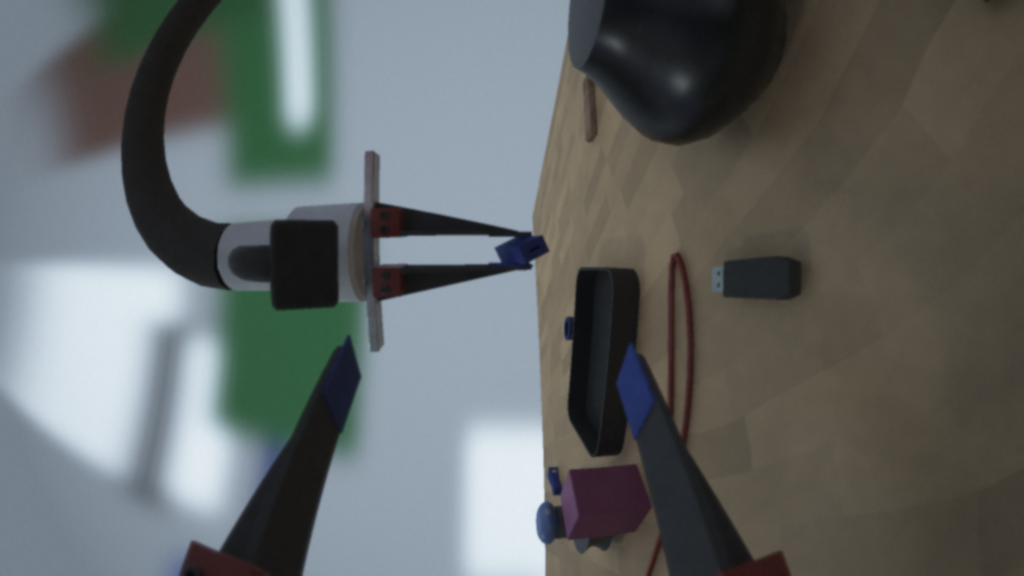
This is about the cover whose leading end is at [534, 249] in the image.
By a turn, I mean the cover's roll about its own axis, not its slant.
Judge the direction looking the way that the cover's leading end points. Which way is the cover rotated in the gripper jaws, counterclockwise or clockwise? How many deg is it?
25.0 degrees clockwise
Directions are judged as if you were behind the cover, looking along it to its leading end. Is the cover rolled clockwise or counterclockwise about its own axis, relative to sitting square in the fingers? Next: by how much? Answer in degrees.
25.0 degrees clockwise
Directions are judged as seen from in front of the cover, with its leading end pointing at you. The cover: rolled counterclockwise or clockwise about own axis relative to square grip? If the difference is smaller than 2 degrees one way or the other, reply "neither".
counterclockwise
